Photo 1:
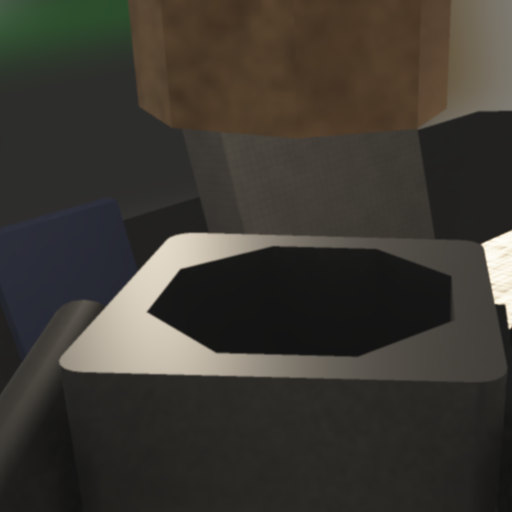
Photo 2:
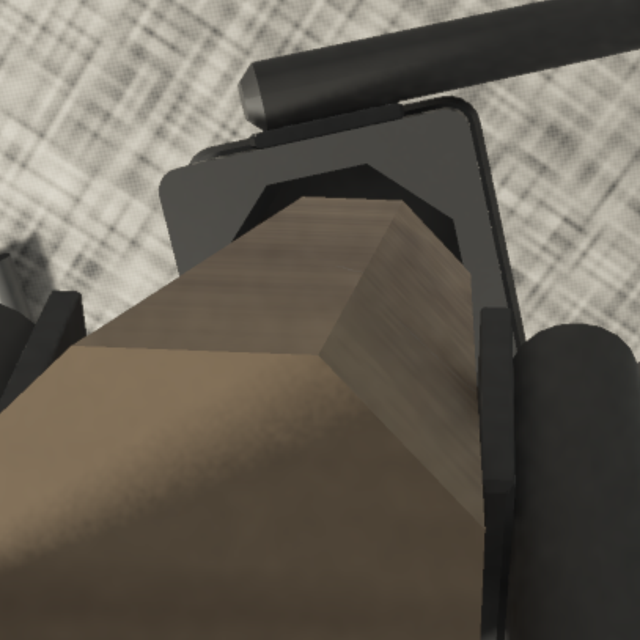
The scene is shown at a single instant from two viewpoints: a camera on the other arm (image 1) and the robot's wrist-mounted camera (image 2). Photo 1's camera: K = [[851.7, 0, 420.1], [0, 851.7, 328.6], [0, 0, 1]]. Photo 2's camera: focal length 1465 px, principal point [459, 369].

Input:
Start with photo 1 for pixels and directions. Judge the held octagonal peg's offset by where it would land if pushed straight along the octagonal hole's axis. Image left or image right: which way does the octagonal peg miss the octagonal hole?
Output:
Image left
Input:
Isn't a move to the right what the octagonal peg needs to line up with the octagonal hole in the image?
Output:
Yes
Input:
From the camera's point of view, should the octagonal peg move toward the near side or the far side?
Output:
Toward the far side.
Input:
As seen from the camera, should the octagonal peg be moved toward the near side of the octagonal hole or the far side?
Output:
far
